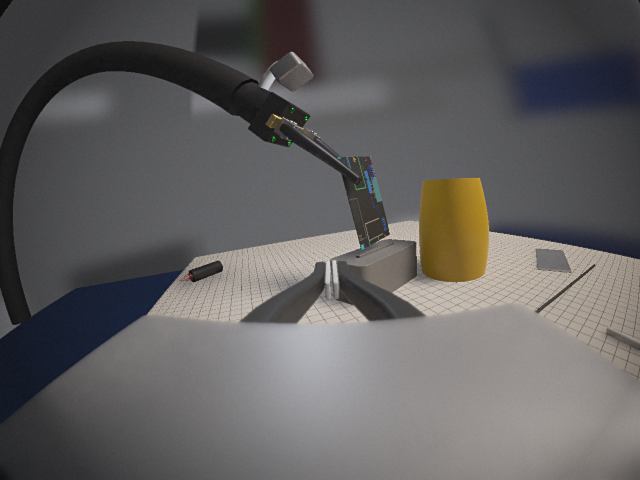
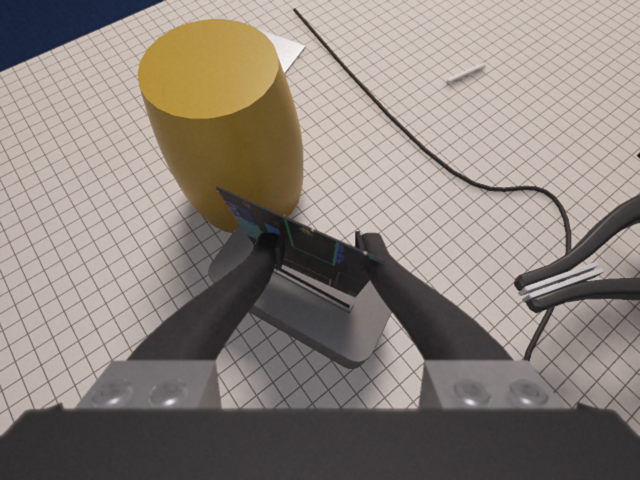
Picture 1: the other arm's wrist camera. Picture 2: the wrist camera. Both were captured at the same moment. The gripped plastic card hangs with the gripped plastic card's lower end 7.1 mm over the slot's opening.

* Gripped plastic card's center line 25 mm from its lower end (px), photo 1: (370, 217)
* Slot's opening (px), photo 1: (376, 248)
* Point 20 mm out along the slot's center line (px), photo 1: (374, 228)
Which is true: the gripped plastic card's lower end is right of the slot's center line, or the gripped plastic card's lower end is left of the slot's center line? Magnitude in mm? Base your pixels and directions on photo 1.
1.1 mm right
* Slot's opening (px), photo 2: (303, 282)
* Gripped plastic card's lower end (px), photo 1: (376, 241)
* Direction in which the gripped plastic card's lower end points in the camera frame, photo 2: [0.00, 0.27, 0.96]
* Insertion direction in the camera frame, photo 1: [0.11, 0.98, 0.19]
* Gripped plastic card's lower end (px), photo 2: (307, 275)
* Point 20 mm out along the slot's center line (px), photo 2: (301, 269)
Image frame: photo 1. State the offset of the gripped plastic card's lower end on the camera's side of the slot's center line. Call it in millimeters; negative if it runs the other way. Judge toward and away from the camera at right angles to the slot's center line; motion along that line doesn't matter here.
2.5
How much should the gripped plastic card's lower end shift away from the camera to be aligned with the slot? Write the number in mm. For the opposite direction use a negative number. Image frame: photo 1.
2.5
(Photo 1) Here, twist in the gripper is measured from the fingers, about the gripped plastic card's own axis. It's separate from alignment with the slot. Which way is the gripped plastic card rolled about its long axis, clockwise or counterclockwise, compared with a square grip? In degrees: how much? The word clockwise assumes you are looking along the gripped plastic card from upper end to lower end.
25° clockwise
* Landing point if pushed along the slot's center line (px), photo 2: (307, 279)
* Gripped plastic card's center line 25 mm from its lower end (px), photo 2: (305, 265)
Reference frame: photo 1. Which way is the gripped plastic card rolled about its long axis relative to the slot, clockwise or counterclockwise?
Counterclockwise
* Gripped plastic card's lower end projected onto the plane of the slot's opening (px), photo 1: (377, 248)
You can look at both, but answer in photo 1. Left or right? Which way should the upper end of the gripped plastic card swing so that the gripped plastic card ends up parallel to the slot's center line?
Right
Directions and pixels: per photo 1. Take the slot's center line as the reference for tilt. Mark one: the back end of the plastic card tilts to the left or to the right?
left
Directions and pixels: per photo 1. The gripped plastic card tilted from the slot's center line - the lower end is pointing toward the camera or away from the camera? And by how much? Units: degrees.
1° toward
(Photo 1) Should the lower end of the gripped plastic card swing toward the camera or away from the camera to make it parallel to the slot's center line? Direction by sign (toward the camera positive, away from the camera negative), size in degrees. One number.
-1
